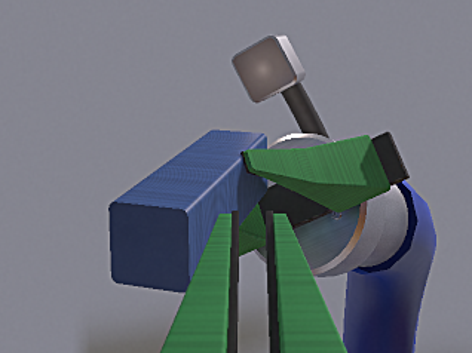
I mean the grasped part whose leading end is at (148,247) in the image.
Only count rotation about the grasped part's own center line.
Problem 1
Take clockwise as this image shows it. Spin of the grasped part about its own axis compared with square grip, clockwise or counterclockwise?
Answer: Clockwise

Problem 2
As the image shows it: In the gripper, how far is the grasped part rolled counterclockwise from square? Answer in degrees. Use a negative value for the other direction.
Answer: -29

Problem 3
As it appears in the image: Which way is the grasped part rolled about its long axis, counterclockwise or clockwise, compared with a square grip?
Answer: Clockwise

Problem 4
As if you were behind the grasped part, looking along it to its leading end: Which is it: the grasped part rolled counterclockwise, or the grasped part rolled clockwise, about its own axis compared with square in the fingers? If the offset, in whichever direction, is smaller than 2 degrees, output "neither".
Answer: Counterclockwise
